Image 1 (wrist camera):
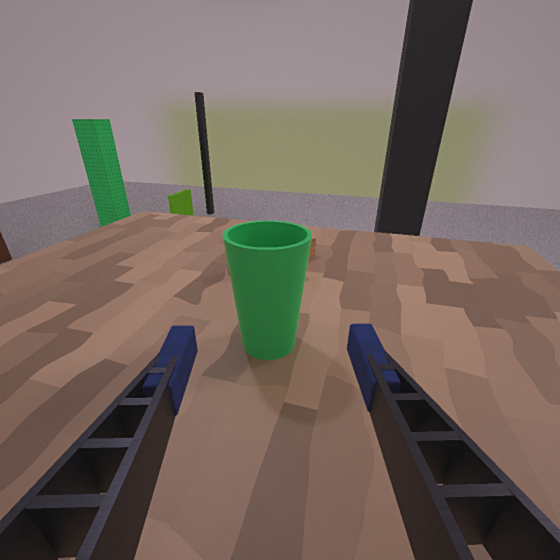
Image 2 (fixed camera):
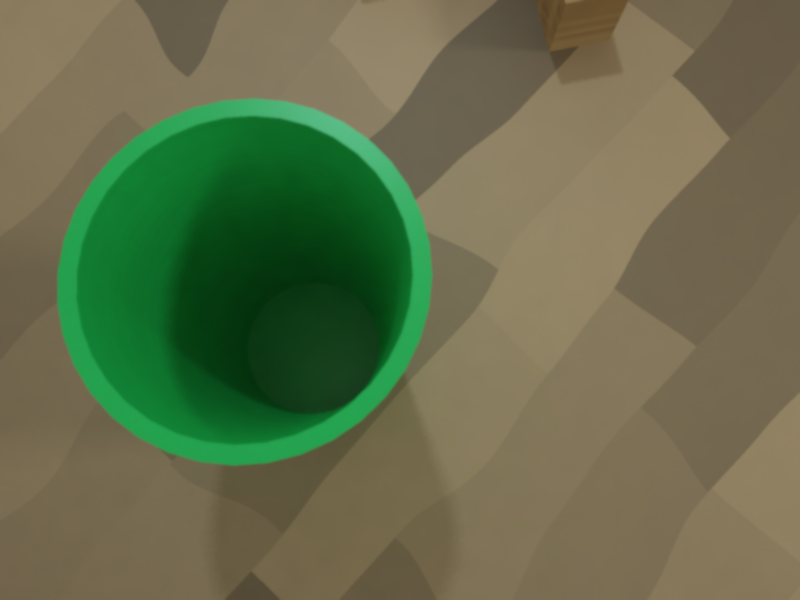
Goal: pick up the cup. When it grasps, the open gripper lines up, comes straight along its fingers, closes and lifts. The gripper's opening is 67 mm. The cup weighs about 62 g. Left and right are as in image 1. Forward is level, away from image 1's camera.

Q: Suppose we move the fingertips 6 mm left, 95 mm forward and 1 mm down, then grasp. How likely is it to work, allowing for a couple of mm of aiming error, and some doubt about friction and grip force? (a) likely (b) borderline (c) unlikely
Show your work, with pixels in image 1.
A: Open fingertips: [220, 256] and [313, 255]
Their height above the table: 94 mm
Way in: clear.
The fingers overlap it by 14 mm from their tips.
They only catch its edge, so the first finger pushes it aside.
Answer: c
